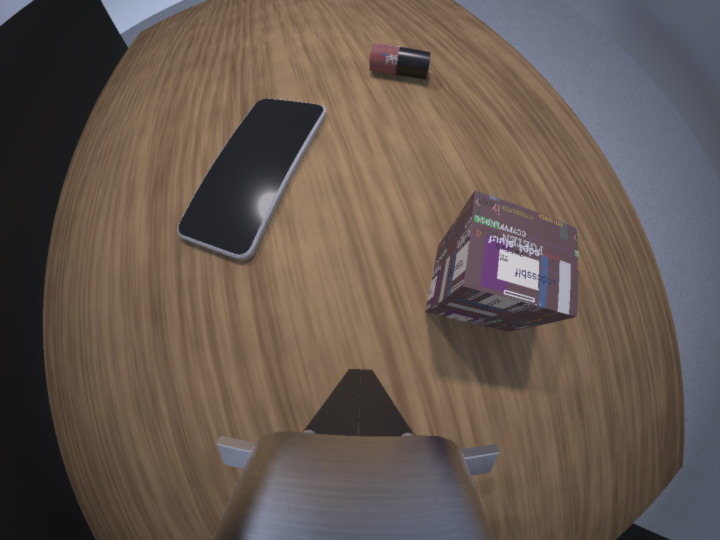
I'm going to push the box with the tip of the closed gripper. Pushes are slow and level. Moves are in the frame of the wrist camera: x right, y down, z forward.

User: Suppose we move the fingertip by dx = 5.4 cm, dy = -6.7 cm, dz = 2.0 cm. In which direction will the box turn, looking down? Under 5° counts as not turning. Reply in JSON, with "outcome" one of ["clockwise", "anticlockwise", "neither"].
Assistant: {"outcome": "clockwise"}

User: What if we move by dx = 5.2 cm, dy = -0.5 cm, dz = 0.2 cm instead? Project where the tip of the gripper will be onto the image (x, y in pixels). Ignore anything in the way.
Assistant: (442, 362)

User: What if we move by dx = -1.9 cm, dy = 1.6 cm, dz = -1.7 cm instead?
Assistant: (327, 408)

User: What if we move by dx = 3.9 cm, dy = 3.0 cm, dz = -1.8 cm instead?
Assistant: (426, 426)
